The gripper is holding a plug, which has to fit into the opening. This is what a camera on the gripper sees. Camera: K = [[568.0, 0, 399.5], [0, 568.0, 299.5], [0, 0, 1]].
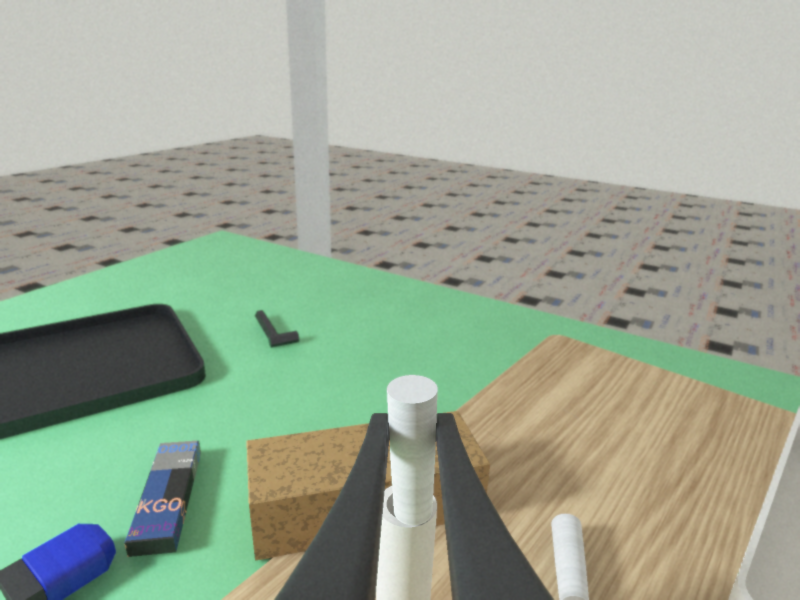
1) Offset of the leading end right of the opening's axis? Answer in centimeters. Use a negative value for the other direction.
0.19

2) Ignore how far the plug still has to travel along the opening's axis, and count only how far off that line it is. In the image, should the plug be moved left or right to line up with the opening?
Left

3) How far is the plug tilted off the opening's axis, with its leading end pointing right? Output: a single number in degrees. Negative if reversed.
2

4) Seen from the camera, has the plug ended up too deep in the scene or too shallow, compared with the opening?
Too shallow
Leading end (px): (413,510)
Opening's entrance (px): (407,504)
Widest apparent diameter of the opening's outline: 42 px
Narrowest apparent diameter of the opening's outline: 31 px
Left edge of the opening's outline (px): (386,503)
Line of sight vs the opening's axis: 46°
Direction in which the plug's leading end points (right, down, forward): [0.01, 0.91, 0.42]
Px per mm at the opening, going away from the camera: 2.4
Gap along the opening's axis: 0.28 cm
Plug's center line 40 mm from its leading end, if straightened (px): (418,398)
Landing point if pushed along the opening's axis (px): (412,517)
